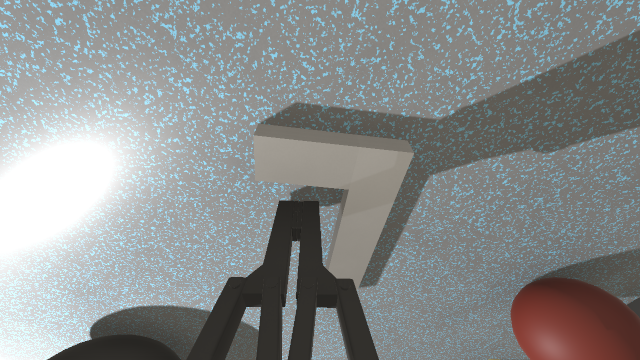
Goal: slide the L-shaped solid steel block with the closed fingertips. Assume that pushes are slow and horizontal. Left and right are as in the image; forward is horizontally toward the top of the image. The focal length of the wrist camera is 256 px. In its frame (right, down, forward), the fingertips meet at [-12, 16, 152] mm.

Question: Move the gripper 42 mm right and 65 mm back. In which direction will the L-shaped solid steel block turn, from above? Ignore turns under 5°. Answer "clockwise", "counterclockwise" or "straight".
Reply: counterclockwise
